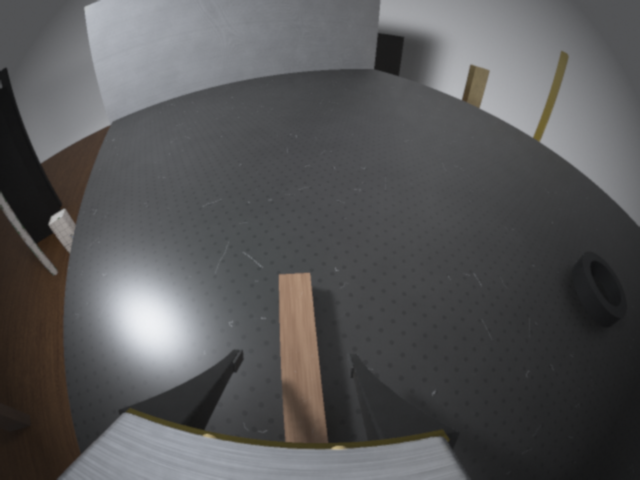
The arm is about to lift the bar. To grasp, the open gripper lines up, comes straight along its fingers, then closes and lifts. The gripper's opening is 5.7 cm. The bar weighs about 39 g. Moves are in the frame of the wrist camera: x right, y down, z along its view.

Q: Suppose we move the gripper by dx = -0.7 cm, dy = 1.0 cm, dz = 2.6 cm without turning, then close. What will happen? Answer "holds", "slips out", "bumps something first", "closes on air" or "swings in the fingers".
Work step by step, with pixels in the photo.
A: Open fingertips: (244, 350) and (331, 354)
Their height above the table: 1.6 cm
Way in: clear.
The fingers overlap it by 0.7 cm from their tips.
Width at the pads: 2.4 cm
Once gripped, the pads press on it about 5° from head-on.
Weight: about 39 g
Center of mass: (300, 366)
The pads can hold that.
Answer: holds

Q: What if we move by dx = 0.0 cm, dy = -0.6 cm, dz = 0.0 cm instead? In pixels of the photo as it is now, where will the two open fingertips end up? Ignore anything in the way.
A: (242, 344) and (347, 348)

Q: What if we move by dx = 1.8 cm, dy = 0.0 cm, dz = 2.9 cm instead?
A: (282, 337) and (369, 337)

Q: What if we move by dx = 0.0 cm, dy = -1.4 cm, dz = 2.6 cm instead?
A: (253, 317) and (343, 320)

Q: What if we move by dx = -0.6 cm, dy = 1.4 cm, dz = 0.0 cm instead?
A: (235, 373) and (335, 379)
